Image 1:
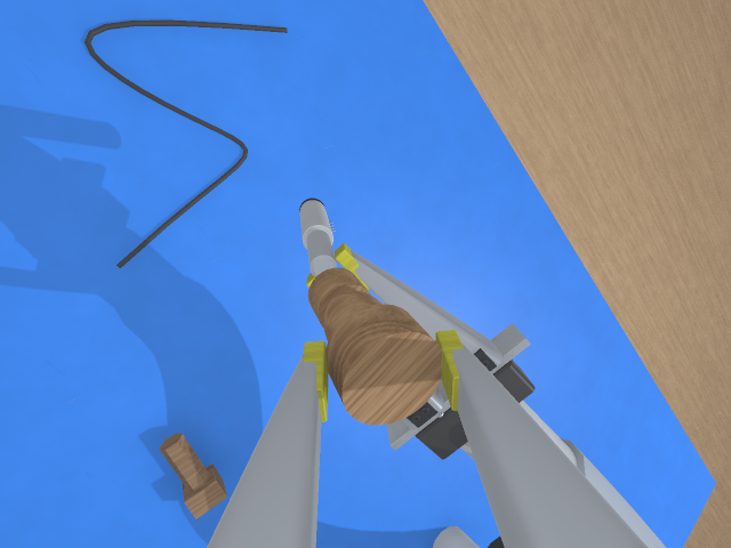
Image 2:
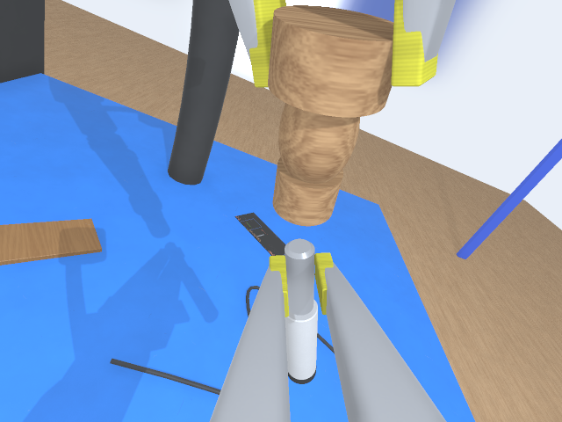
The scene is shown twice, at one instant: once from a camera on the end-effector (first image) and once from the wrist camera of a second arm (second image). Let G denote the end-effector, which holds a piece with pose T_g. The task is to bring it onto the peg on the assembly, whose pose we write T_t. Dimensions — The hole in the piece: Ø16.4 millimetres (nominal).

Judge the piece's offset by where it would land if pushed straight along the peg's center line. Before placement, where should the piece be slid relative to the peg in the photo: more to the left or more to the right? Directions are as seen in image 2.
It should be slid more to the left.
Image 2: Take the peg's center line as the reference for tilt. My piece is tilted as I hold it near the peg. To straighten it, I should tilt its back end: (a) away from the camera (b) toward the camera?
a
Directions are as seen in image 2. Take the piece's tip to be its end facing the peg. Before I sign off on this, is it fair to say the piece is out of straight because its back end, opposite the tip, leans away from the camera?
No
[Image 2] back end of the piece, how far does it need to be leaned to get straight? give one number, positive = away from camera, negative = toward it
+7°
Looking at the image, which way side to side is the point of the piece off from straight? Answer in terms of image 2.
Left
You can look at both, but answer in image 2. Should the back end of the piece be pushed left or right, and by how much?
Left, 9°
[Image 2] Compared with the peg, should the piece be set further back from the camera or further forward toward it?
Further back
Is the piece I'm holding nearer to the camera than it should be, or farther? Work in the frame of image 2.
It's nearer than it should be.
